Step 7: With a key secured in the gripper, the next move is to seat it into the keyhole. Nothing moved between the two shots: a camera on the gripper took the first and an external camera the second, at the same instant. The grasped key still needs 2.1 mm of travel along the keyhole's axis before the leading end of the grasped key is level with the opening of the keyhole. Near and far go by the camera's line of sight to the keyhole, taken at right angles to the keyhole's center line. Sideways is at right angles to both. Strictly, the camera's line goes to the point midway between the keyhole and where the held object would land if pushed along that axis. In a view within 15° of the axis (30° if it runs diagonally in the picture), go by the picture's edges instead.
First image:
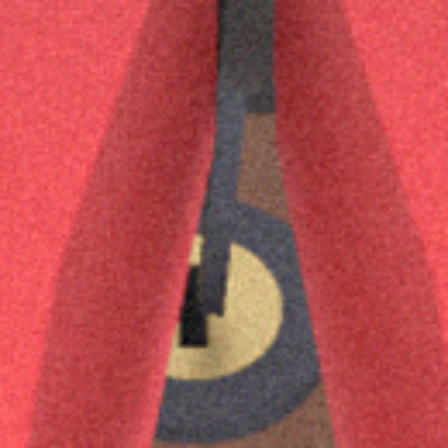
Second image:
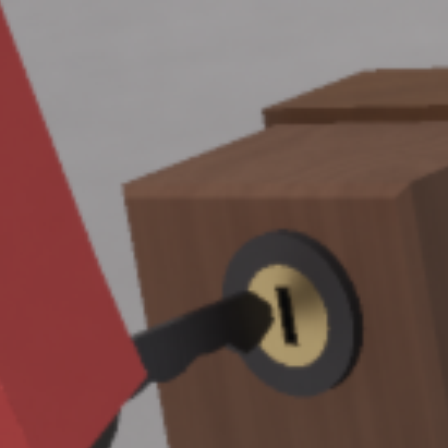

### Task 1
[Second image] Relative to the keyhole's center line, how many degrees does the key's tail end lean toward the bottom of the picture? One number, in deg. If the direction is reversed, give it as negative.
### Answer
-1.4
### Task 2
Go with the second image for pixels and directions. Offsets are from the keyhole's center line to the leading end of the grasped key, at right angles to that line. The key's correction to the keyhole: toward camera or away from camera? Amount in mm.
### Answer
Toward camera, 0.8 mm.
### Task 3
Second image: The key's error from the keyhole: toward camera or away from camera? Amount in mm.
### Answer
Away from camera, 0.8 mm.
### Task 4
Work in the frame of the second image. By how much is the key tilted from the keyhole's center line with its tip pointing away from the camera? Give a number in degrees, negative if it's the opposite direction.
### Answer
-1.6
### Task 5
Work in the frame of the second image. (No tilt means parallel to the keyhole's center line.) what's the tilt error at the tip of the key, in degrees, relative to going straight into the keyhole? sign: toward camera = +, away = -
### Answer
+1.6°
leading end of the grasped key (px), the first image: (210, 299)
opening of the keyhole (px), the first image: (193, 305)
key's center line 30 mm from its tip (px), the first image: (236, 26)
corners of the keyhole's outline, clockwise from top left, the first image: (179, 263), (209, 264), (208, 349), (177, 348)
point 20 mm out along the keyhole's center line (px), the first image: (199, 129)
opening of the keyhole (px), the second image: (287, 315)
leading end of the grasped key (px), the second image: (267, 313)
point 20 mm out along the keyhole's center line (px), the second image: (184, 362)
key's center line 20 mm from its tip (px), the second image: (159, 357)
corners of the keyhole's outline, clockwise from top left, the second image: (274, 285), (288, 286), (299, 345), (285, 345)
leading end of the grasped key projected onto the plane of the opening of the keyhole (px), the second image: (278, 308)
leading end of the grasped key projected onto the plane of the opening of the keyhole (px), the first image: (209, 316)
